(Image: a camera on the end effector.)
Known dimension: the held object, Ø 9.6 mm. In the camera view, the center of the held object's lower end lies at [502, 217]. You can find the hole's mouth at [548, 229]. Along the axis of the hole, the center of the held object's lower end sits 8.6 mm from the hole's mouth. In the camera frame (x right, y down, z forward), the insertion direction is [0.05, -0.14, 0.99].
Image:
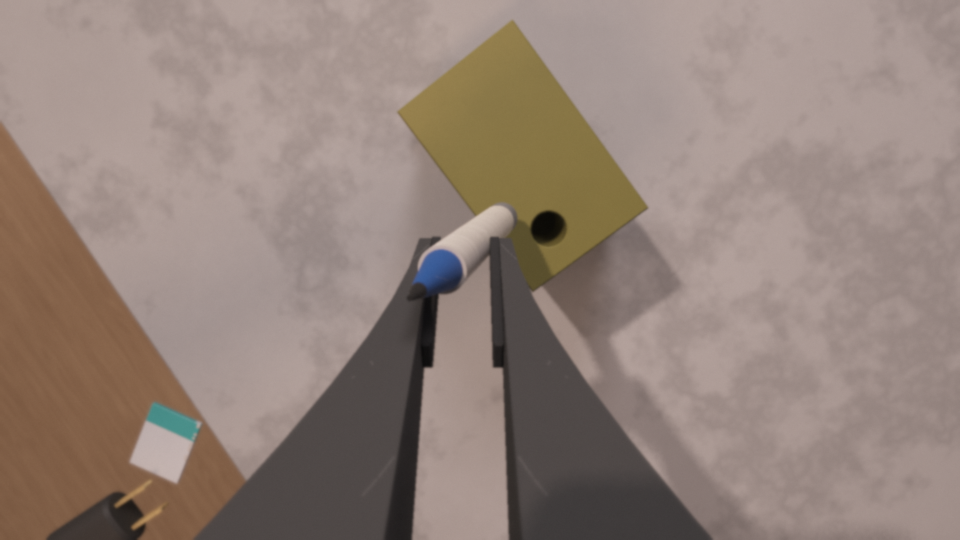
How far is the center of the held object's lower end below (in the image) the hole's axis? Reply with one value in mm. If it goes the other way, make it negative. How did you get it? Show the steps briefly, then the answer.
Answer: Leading end at [502, 217], hole at [548, 229]
Gap along the axis ≈ 8.6 mm
Pushed straight in, it lands at [502, 216]
Its miss has a component of 12.9 px up in the image
Scale that way ≈ 3.09 px/mm
Offset = 12.9 / 3.09 = 4.2 mm
=> -4.2

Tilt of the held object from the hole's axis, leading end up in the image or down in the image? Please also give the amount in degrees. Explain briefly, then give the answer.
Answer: Leading end at [502, 217]
50 mm back along its center line: [468, 246]
If it were straight, that would be at [501, 230]
The difference has a component of 17.1 px down in the image
At about 4.36 px/mm, that's 17.1 / 4.36 = 3.9 mm
Its rear end leans asin(3.9 / 50) = 4° that way, so its leading end points up in the image
=> 4° up

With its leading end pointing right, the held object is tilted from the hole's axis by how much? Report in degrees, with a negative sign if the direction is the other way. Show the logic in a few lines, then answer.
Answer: Leading end at [502, 217]
50 mm back along its center line: [468, 246]
If it were straight, that would be at [501, 230]
The difference has a component of 32.8 px left
At about 4.37 px/mm, that's 32.8 / 4.37 = 7.5 mm
Its rear end leans asin(7.5 / 50) = 9° that way, so its leading end points right
=> 9

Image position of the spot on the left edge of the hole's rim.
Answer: [530, 229]

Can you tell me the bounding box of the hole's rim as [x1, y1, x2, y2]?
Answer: [530, 211, 566, 247]

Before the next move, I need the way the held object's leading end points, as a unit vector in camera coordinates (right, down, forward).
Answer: [0.20, -0.21, 0.96]
